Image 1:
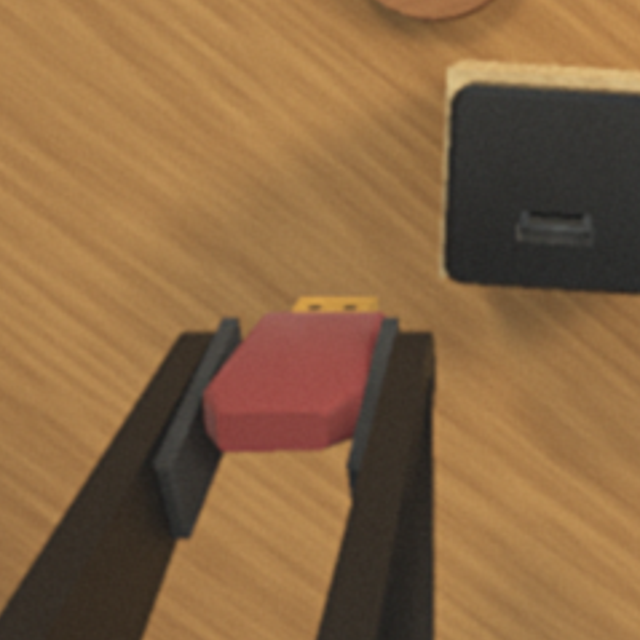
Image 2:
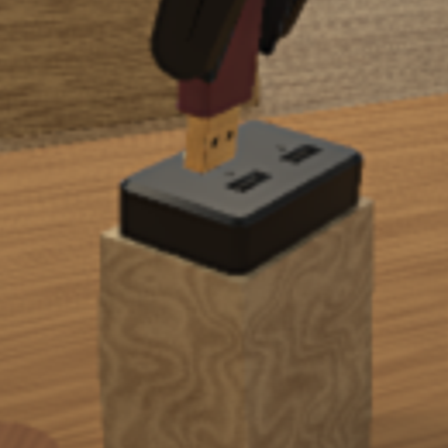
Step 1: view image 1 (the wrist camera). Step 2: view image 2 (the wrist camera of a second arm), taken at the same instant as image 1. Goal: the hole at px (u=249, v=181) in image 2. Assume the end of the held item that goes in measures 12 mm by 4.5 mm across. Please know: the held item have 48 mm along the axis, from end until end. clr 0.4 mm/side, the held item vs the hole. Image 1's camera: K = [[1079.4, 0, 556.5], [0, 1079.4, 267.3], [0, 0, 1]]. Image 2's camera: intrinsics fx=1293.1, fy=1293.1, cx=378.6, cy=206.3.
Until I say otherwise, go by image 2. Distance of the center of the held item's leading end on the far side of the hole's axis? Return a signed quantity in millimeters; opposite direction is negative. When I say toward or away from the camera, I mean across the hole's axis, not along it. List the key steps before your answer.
Tip at [209, 163], hole at [249, 181]
Gap along the axis ≈ 18.0 mm
Pushed straight in, it lands at [205, 246]
Its miss has a component of 67.1 px to the near side
Scale that way ≈ 1.95 px/mm
Offset = 67.1 / 1.95 = 34.4 mm
=> -34.4
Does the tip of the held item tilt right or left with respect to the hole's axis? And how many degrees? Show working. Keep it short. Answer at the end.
Tip at [209, 163]
10 mm back along its center line: [214, 114]
If it were straight, that would be at [212, 115]
The difference has a component of 2.0 px right
At about 5.26 px/mm, that's 2.0 / 5.26 = 0.4 mm
Its tail end leans asin(0.4 / 10) = 2° that way, so its tip points left
=> 2° left
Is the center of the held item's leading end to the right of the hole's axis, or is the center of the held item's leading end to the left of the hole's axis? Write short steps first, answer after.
Tip at [209, 163], hole at [249, 181]
Gap along the axis ≈ 18.0 mm
Pushed straight in, it lands at [205, 246]
Its miss has a component of 39.9 px left
Scale that way ≈ 4.73 px/mm
Offset = 39.9 / 4.73 = 8.4 mm
=> left
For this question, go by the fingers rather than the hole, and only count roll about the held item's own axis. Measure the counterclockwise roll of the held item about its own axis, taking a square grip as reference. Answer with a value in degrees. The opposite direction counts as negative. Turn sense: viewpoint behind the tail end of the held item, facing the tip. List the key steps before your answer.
Across its tip, its midline runs from [199, 160] to [219, 166]
Square in the fingers, that would run from [199, 160] to [219, 166]
So it's rolled about 0°
=> 0
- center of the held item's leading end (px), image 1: [339, 310]
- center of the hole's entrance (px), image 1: [555, 228]
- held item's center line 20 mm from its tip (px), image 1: [316, 352]
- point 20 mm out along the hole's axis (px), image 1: [555, 253]
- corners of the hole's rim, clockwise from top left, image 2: [223, 186], [255, 169], [274, 176], [243, 192]
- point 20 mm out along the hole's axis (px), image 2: [254, 97]
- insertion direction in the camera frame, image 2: [-0.10, 0.91, 0.40]
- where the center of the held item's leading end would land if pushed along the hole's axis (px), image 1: [359, 282]
